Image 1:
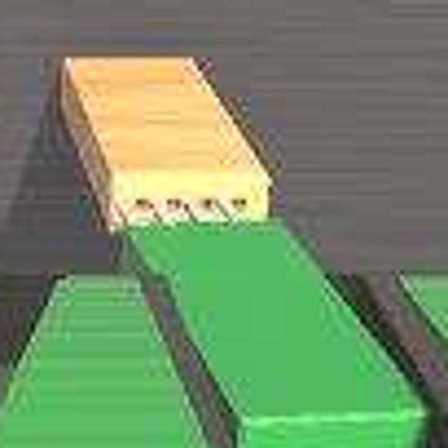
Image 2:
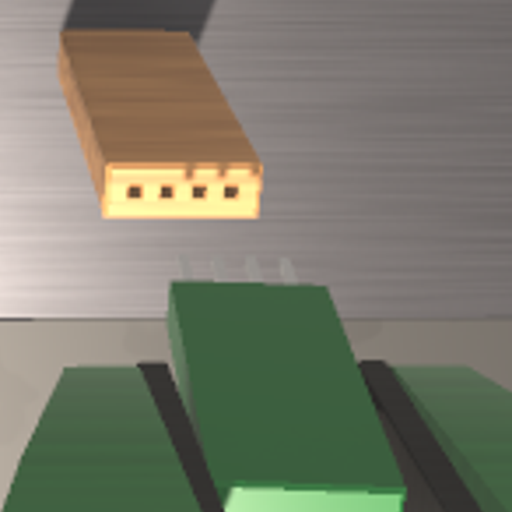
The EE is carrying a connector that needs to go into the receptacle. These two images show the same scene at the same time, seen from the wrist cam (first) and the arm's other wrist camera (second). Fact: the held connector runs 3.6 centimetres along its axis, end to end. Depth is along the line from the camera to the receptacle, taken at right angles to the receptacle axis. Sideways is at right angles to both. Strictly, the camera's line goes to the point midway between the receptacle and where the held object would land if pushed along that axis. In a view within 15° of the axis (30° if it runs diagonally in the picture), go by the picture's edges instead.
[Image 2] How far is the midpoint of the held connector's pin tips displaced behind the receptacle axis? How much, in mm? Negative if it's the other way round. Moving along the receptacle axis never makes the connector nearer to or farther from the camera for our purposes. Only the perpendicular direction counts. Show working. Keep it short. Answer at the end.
Image 2: tip at (233, 260), receptacle at (183, 192)
Image 1: tip at (170, 202), receptacle at (190, 206)
Let g be the gap along the axis, d the offset away from image 2's camera, and s the offset to the right in image 2
s ≈ 1.3 mm
In image 2 it looks 6.2 mm out along the axis: 0.44 g + 0.9 d - 0.01 s = 6.2
In image 1 it looks -0.9 mm out along the axis: 0.4 g - 0.91 d - 0.04 s = -0.9
Solving: g = 6.4 mm, d = 3.8 mm
Answer: 3.8
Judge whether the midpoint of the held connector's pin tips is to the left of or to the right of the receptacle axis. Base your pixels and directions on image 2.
right
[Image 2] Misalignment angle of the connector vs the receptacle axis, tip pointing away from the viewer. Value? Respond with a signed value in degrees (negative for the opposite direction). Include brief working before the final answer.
Tip at (233, 260)
30 mm back along its center line: (291, 463)
If it were straight, that would be at (332, 475)
The difference has a component of 25.7 px toward the viewer
At about 13.91 px/mm, that's 25.7 / 13.91 = 1.8 mm
Its rear end leans asin(1.8 / 30) = 3° that way, so its tip points away from the viewer
Answer: 3
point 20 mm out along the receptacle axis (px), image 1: (245, 313)
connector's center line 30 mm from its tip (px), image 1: (302, 397)
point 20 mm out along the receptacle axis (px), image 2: (235, 309)
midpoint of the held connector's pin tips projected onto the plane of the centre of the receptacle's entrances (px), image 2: (216, 224)
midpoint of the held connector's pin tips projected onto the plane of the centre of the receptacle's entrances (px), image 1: (155, 172)
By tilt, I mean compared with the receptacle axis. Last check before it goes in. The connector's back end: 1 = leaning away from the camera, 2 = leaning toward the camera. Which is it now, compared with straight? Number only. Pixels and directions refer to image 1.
1
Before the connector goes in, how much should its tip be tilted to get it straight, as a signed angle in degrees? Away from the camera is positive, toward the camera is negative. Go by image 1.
+4°
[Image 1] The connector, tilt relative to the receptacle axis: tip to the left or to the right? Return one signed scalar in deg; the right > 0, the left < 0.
-4
